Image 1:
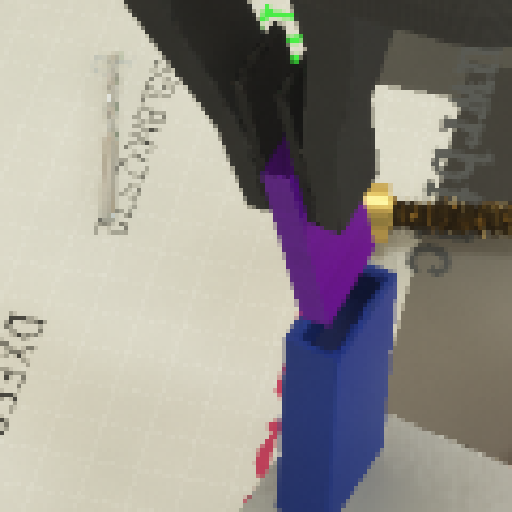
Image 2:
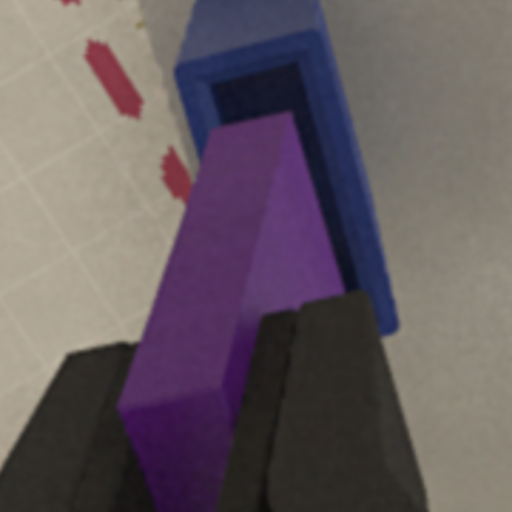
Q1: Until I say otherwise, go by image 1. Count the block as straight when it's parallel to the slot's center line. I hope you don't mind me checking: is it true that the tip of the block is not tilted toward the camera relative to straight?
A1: Yes
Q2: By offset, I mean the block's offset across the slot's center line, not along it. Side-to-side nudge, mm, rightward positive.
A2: 1 mm
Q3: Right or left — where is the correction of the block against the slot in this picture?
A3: Right
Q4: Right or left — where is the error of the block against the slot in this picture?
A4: Left
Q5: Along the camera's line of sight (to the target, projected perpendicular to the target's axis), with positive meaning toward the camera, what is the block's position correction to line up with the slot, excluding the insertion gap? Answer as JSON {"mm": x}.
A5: {"mm": -1}
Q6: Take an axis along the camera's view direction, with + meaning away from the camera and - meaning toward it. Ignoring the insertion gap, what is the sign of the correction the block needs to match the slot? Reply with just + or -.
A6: +
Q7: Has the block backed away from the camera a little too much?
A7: No
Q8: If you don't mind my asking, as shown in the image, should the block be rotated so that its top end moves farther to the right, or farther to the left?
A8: Its top end should move 11° farther to the right.
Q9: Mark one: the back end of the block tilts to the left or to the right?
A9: left
